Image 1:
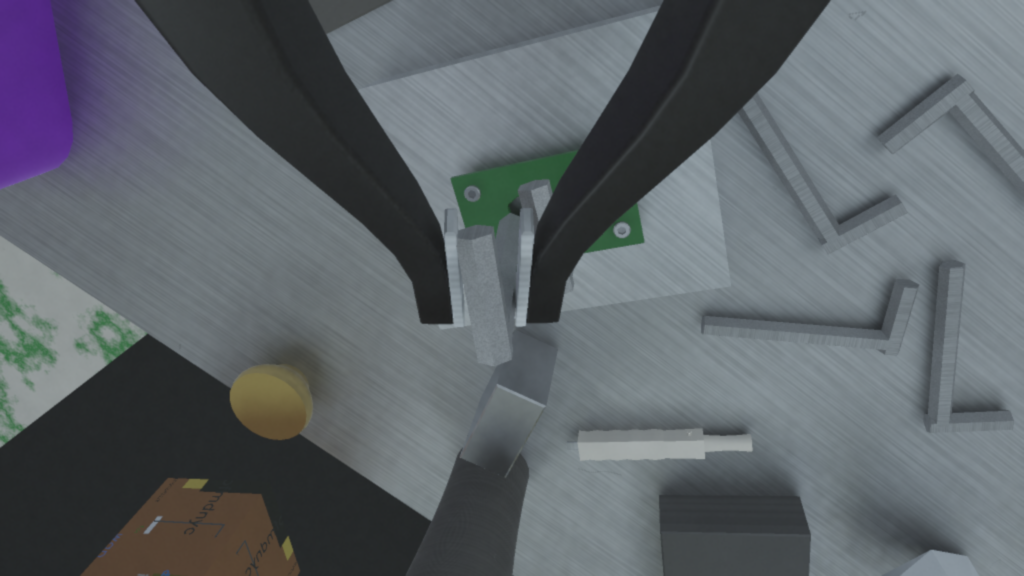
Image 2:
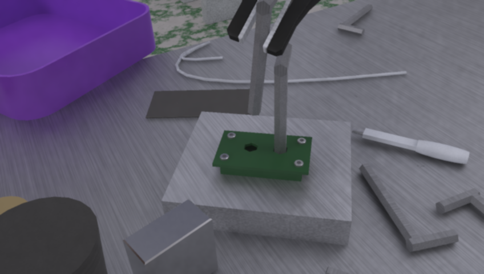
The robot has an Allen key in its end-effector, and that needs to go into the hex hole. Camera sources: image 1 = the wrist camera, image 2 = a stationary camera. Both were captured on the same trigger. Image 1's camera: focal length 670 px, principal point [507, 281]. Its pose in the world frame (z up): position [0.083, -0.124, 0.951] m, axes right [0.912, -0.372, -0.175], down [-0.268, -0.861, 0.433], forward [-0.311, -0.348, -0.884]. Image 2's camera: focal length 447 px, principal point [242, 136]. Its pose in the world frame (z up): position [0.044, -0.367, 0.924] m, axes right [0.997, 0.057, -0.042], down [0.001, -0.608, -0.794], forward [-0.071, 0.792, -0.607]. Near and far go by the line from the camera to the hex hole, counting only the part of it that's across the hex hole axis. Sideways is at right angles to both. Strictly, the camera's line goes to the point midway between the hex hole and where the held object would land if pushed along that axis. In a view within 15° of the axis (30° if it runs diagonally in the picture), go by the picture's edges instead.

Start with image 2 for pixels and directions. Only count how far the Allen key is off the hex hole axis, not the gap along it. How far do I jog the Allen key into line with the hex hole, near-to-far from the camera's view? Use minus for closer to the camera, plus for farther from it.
-2.6 mm

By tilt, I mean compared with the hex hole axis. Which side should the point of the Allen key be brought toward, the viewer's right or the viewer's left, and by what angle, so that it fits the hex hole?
The viewer's right, 6.1°

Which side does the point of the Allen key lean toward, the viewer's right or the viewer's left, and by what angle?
The viewer's left, 6.1°

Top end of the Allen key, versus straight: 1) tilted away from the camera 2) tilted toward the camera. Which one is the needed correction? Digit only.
1

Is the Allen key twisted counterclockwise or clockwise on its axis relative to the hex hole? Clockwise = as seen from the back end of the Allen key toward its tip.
Clockwise

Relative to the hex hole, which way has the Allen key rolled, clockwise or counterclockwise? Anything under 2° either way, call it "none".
Clockwise

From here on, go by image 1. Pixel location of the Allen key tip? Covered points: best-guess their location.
[512, 225]

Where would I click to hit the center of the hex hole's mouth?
[520, 209]

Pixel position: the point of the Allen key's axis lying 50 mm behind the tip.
[496, 315]

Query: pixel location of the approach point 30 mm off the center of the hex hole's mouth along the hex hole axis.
[502, 250]

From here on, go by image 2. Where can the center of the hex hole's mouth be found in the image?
[250, 146]

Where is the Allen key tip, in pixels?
[254, 112]

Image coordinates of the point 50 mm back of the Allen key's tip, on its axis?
[263, 24]

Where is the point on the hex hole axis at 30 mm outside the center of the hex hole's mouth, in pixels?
[249, 101]

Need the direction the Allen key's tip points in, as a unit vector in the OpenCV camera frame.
[-0.06, 0.77, 0.63]

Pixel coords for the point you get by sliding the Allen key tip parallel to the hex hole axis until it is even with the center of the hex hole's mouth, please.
[255, 143]

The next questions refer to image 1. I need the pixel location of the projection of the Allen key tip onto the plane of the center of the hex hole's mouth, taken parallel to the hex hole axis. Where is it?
[524, 198]
